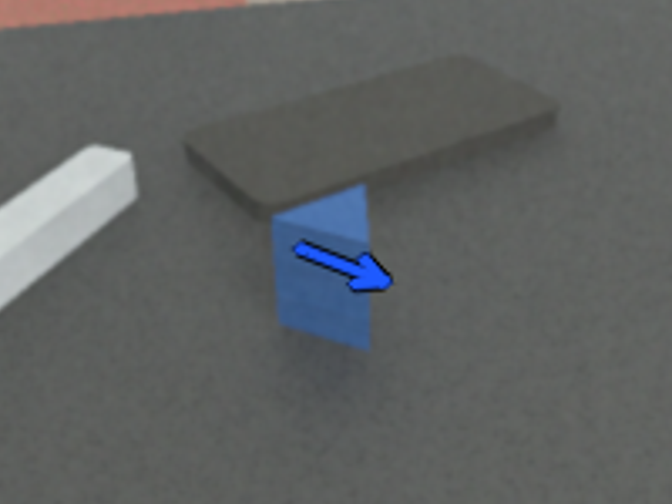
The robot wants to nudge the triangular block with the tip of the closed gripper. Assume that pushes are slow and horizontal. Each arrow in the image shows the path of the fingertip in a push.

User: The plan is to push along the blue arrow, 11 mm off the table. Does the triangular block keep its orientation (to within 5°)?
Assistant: No.
